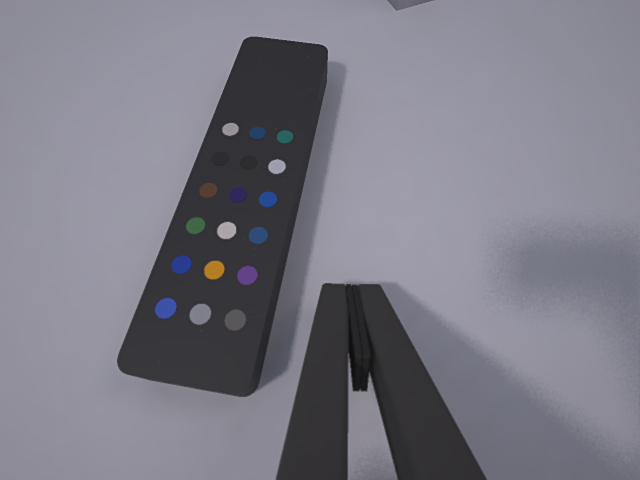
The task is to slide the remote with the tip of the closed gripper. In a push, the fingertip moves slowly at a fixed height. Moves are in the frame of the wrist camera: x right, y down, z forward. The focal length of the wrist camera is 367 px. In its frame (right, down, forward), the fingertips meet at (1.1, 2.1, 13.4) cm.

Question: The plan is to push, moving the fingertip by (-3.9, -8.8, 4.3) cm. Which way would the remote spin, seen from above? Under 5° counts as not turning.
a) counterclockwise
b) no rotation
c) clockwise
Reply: a
